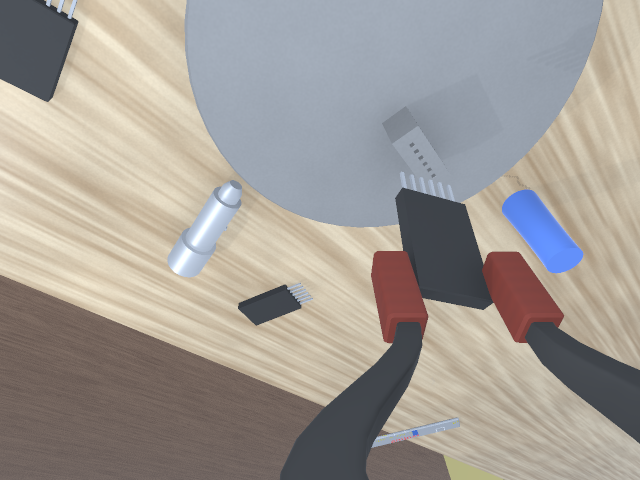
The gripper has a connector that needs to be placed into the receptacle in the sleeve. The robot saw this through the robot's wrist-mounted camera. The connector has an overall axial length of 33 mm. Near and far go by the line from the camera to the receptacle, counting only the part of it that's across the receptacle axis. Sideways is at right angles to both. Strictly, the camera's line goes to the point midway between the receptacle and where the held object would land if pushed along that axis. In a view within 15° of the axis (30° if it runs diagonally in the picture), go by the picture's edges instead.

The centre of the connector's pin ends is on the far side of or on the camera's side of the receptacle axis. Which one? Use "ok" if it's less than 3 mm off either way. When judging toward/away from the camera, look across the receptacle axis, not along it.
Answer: camera's side
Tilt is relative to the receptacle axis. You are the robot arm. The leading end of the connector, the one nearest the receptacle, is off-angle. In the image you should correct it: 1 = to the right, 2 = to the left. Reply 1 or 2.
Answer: 2
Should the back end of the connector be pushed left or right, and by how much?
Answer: Right, 10°
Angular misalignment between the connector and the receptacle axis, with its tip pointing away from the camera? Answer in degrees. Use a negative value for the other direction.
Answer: -4
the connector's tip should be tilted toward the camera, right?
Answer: no
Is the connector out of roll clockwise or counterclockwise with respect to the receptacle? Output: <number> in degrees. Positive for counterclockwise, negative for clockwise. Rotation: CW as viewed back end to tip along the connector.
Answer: 34
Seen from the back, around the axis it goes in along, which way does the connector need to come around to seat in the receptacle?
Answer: Clockwise
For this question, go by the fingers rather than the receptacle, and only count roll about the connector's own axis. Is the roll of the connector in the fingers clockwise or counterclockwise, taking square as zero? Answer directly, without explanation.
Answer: clockwise
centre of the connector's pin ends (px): [425, 179]
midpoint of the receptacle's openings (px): [423, 161]
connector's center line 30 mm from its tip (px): [449, 285]
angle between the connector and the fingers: 15°
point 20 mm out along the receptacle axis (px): [448, 205]
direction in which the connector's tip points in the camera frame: [0.01, -0.77, 0.64]
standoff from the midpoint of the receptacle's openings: 12.9 mm
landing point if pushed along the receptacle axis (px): [410, 152]
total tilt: 11°
